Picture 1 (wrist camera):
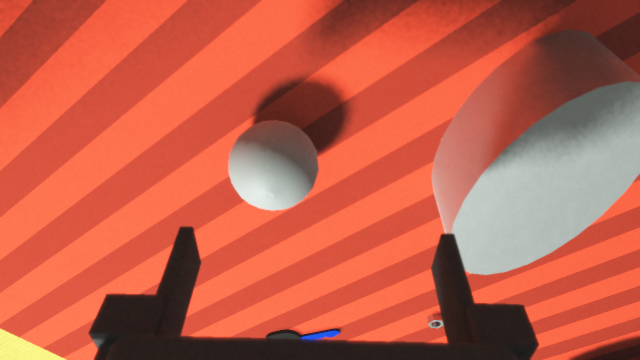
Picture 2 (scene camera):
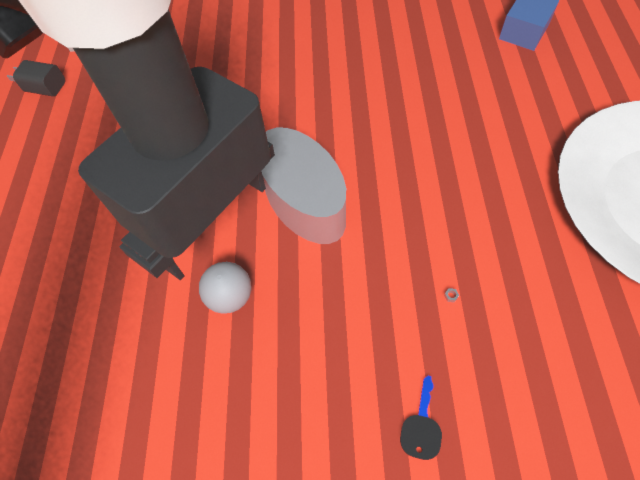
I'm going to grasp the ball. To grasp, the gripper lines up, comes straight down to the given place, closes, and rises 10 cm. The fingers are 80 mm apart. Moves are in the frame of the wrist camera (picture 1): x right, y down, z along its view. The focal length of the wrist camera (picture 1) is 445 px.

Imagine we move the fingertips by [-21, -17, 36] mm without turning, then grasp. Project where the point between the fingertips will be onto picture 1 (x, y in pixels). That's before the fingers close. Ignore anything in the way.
[268, 194]

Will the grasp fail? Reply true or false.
true

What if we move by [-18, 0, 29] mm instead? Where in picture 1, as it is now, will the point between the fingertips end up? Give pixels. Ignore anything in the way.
[273, 236]

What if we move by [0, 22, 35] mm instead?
[317, 286]

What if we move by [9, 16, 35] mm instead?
[340, 273]
